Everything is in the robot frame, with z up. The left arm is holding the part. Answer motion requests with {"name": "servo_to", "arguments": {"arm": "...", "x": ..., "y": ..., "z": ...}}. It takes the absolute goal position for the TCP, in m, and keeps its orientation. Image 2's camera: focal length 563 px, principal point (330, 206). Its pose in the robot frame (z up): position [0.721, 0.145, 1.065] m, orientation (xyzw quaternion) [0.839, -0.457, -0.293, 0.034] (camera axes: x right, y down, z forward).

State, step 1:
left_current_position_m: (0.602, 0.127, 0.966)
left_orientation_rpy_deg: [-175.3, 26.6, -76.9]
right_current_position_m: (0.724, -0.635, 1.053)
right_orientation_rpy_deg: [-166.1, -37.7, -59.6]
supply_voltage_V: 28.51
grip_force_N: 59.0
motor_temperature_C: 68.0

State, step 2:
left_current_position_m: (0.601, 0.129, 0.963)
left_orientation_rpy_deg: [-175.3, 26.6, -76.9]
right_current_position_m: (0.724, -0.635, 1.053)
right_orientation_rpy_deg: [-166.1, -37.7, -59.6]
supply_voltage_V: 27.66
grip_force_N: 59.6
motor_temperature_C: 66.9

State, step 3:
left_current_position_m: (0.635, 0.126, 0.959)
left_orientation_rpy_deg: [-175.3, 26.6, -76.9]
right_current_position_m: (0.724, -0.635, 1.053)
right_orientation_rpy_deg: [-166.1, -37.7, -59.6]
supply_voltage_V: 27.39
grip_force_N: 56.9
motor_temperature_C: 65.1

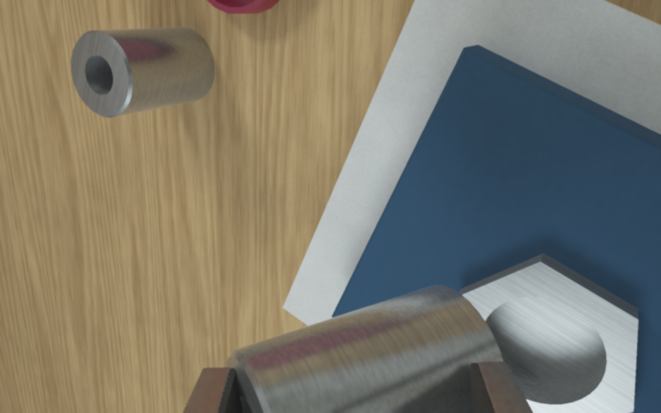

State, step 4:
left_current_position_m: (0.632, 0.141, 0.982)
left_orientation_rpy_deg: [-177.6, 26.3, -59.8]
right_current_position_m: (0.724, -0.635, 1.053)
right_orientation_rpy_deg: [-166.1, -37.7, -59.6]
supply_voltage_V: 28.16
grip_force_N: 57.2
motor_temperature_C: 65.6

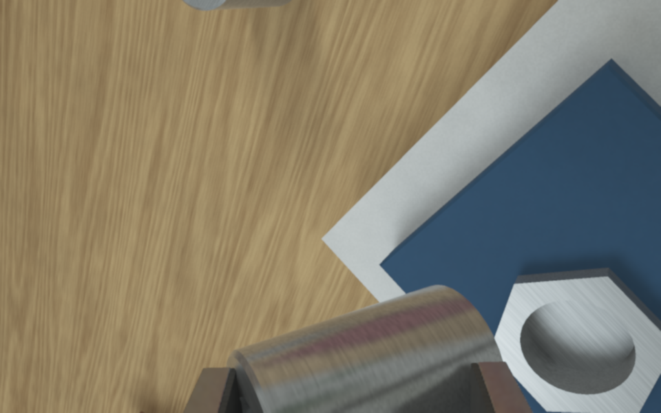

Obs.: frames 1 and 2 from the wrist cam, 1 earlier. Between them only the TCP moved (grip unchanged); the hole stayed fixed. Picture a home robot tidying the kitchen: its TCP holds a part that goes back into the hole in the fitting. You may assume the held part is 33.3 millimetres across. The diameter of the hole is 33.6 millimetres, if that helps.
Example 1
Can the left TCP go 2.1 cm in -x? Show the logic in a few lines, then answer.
Now at (0.632, 0.141, 0.982)
Move by (-0.021, 0.000, 0.000)
x: 0.632 - 0.021 = 0.611
y: 0.141 + 0.000 = 0.141
z: 0.982 + 0.000 = 0.982
Answer: {"name": "servo_to", "arguments": {"arm": "left", "x": 0.611, "y": 0.141, "z": 0.982}}
